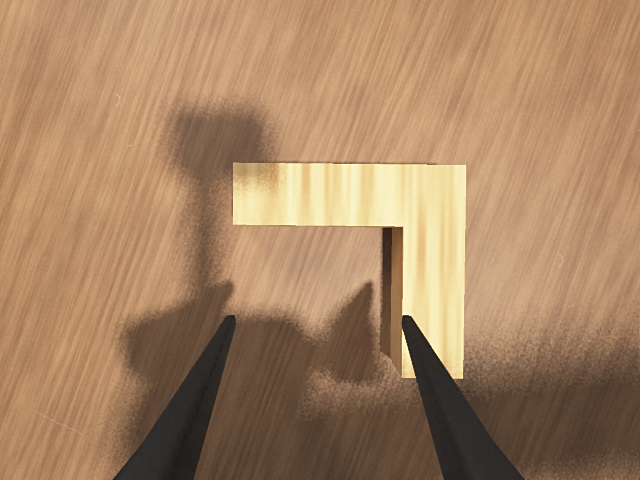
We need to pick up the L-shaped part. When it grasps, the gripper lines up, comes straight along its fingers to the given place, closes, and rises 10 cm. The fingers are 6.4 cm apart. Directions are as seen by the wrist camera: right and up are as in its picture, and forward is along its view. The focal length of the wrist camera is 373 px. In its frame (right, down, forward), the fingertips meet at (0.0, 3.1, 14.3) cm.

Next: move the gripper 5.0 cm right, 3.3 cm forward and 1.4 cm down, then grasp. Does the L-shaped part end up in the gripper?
Yes.

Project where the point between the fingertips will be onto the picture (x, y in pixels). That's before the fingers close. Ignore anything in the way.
(424, 335)

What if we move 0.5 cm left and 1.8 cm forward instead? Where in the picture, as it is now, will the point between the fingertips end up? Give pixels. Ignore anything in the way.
(307, 311)

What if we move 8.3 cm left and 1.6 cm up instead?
(103, 277)
